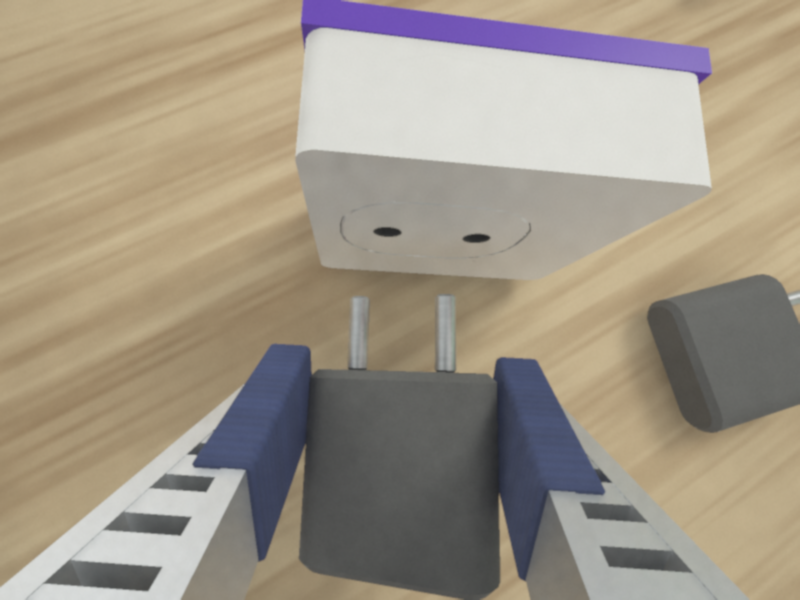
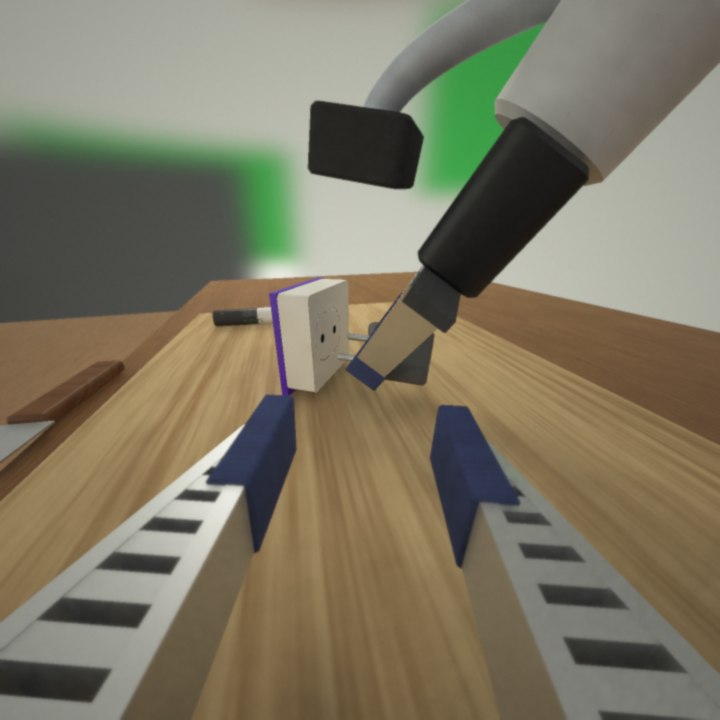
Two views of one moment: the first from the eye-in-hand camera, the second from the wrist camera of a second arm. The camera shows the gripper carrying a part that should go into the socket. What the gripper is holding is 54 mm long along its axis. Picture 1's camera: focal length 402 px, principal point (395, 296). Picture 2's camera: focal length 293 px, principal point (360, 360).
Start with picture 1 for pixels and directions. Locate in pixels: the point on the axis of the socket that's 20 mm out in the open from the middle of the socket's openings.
(430, 330)

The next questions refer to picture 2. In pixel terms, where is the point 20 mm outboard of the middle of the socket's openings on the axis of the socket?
(357, 336)

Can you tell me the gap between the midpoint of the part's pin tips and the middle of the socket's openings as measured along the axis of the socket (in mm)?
12 mm

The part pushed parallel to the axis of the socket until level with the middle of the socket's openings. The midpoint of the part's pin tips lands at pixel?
(325, 344)

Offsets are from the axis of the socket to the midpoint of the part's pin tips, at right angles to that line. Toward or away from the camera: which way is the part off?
Toward the camera

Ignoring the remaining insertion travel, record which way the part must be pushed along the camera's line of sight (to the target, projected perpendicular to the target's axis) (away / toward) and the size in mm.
Away, 3 mm

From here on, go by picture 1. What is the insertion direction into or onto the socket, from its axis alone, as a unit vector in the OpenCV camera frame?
[0.03, -0.98, 0.20]

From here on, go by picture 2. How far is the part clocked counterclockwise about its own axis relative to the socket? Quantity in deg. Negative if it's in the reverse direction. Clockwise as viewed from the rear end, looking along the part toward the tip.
22

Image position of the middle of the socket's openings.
(328, 333)

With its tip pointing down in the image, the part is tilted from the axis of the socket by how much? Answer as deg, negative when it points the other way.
-1

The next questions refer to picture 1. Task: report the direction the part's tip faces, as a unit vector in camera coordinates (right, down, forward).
[0.02, -0.98, 0.17]

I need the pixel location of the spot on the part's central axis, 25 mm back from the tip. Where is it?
(398, 416)

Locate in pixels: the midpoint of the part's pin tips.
(401, 296)

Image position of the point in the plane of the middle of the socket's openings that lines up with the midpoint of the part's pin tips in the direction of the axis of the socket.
(403, 241)

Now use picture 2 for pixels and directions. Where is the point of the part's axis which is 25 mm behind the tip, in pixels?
(382, 351)

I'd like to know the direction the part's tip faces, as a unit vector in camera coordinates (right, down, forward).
[-0.95, -0.14, 0.27]

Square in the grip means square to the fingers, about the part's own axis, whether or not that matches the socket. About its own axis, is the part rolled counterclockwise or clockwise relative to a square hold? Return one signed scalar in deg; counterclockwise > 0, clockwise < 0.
15

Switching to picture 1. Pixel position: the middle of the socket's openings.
(432, 235)

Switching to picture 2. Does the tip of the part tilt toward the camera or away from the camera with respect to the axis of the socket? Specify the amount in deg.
Toward, 1°

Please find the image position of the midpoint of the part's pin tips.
(343, 346)
